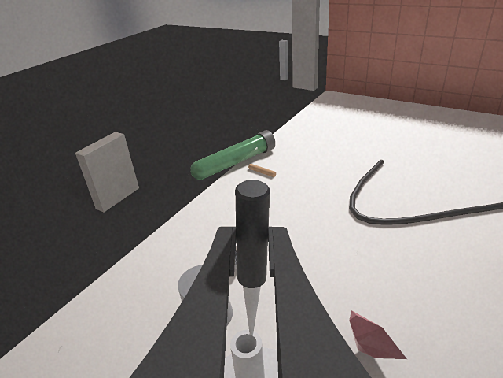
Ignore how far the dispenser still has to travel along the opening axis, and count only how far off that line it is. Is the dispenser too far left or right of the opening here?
right
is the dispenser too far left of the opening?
no
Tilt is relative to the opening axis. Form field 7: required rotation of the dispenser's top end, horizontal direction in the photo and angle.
Left, 3.9°
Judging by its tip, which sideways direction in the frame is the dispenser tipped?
Left
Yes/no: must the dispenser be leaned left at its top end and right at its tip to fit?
yes
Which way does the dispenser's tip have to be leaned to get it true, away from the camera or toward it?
Toward
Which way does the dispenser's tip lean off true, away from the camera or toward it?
Away
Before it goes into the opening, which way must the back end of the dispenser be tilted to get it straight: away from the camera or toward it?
The back end must be tilted 2.3° away from the camera.
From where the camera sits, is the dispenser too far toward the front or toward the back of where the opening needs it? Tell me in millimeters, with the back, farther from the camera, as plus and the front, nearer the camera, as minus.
-1.6 mm
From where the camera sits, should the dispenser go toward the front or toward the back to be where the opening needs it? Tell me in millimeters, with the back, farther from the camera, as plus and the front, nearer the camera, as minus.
+1.6 mm
